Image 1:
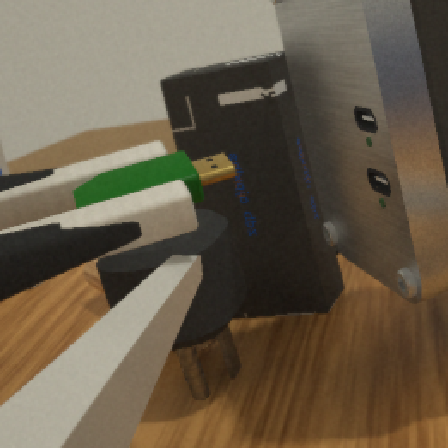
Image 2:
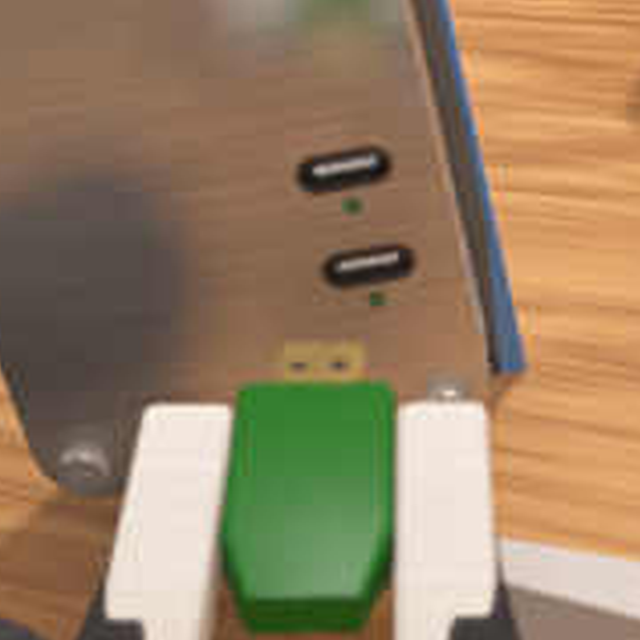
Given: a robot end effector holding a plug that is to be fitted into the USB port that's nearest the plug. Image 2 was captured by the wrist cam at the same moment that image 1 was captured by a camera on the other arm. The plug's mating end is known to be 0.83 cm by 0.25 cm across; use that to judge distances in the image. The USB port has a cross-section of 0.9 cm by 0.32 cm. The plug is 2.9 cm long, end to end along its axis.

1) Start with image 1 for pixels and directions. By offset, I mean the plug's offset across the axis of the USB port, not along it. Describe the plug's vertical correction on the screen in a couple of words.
Move it up
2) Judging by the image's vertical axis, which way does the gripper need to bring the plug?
Up
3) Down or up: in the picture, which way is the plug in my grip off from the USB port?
down
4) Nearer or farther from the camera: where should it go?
nearer
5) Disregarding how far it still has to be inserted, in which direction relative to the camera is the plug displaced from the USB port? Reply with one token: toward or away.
away
